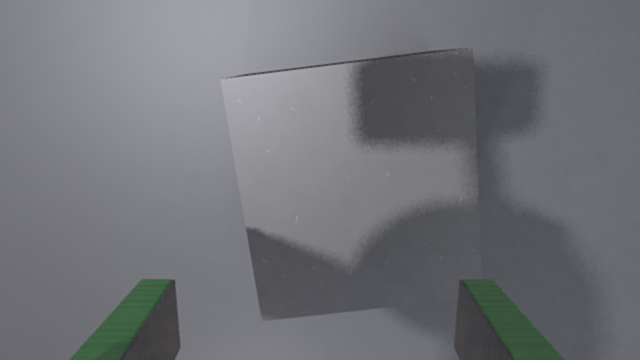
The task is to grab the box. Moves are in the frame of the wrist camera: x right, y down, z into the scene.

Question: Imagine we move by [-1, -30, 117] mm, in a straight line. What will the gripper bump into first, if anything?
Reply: The box

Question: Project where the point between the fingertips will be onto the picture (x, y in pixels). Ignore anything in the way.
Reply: [317, 191]

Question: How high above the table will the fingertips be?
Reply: -2 mm
